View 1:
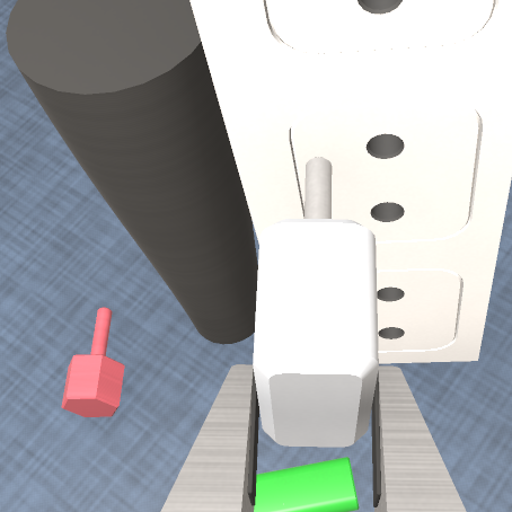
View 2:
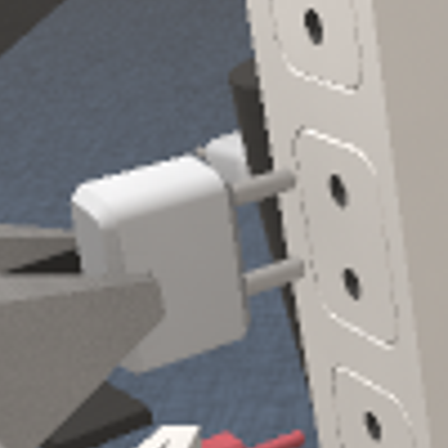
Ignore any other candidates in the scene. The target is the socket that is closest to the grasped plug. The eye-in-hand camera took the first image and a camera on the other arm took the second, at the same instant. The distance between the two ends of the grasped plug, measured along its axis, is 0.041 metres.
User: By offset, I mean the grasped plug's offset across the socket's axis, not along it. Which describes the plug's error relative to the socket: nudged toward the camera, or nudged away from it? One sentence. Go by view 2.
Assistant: It's nudged away from the camera.

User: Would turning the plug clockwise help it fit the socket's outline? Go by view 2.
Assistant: No.

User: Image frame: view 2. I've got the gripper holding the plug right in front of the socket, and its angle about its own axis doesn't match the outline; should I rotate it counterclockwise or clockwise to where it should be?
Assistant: Rotate it 5.8° counterclockwise.
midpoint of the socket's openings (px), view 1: (386, 181)
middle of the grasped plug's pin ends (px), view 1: (318, 197)
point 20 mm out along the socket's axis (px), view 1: (389, 276)
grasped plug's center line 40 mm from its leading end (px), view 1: (315, 406)
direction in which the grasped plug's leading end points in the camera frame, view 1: [0.02, -0.88, 0.47]
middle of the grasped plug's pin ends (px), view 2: (296, 223)
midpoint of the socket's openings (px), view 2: (345, 238)
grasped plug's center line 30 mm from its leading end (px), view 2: (154, 266)
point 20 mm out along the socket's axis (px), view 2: (251, 267)
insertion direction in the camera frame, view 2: [0.79, -0.31, 0.53]
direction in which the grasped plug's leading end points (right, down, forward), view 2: [0.79, -0.31, 0.53]
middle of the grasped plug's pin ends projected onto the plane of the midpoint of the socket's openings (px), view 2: (313, 217)
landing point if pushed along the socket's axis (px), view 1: (318, 180)
